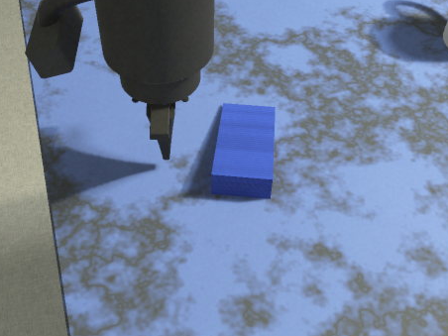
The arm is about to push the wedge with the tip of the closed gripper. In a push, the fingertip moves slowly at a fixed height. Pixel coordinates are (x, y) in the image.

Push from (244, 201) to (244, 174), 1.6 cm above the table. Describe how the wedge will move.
It slides along with almost no turn.
